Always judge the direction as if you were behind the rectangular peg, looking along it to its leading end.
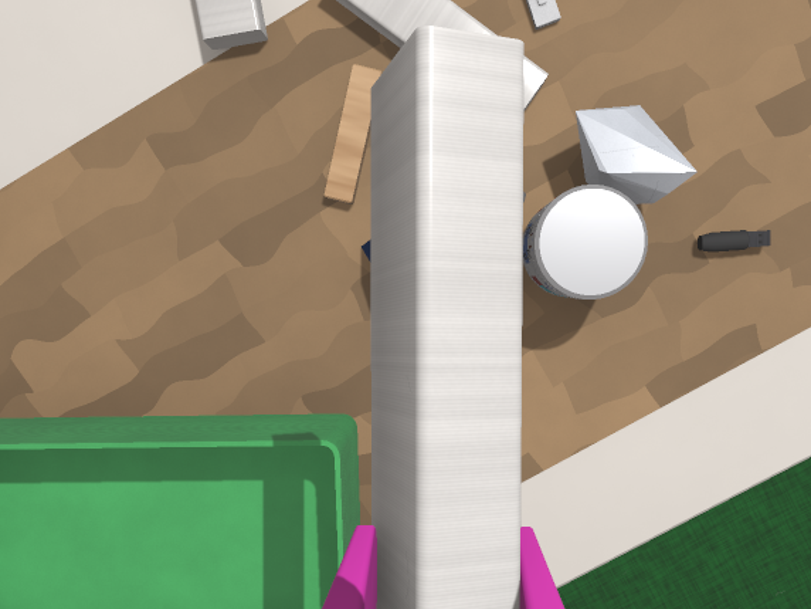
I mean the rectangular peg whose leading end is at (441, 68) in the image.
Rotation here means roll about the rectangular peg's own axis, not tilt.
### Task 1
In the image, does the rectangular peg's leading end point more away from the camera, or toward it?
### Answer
away
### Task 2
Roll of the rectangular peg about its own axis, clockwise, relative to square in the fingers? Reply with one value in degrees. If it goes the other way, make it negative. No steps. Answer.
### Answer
20
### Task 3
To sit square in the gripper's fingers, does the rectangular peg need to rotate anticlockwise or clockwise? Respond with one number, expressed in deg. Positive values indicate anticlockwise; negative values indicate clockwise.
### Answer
20
